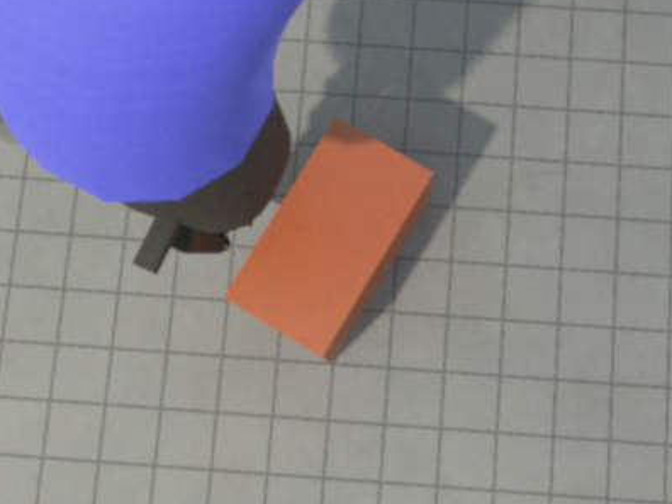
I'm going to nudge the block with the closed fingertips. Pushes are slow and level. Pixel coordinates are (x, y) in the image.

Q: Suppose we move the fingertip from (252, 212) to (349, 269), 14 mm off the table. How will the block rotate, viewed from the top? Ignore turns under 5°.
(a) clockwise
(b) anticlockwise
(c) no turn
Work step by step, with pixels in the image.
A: In the image, it goes mostly right.
The center of mass is at (333, 244). Projected to the push's height, it's at (336, 249).
The push's line passes below the center of mass.
Pushing right, below the center of mass, turns it counterclockwise.
Answer: b
